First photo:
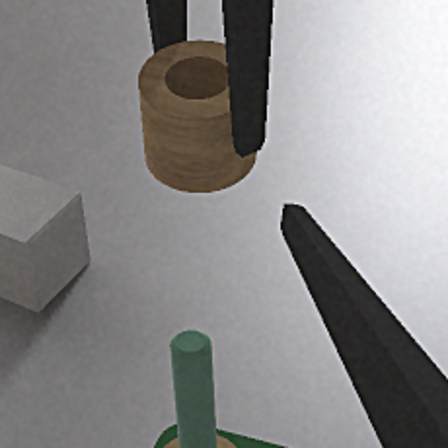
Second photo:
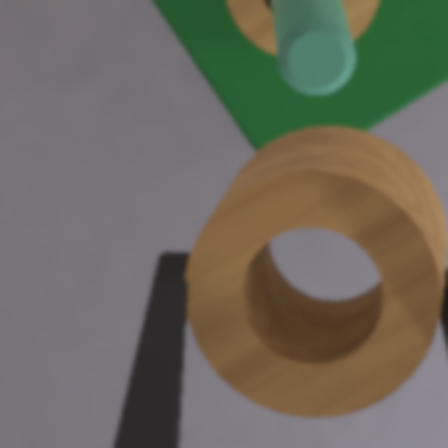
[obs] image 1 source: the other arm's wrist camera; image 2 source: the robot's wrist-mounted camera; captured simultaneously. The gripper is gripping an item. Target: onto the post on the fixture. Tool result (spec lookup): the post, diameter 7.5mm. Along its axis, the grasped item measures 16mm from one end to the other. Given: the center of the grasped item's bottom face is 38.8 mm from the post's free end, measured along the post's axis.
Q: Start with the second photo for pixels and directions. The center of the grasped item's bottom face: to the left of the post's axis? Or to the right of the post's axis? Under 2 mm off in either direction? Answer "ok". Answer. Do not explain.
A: ok

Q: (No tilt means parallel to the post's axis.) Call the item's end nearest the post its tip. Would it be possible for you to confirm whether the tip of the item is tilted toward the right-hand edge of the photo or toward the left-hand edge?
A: It is tilted toward the right-hand edge.

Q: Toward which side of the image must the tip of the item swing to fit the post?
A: Left

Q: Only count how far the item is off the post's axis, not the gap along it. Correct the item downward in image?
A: No

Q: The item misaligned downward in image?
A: Yes

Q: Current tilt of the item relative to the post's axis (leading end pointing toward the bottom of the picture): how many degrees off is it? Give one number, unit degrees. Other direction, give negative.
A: 5.0
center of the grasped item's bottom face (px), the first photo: [200, 154]
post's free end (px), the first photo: [190, 340]
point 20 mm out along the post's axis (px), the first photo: [184, 255]
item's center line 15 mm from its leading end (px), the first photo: [197, 80]
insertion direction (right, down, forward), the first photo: [0.09, 0.80, 0.60]
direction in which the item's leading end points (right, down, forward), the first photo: [0.07, 0.69, 0.72]
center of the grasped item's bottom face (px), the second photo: [332, 238]
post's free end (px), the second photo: [316, 60]
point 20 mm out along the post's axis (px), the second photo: [327, 118]
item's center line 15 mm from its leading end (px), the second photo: [313, 294]
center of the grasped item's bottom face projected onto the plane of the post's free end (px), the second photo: [311, 102]
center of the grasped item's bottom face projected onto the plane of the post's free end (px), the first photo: [210, 331]
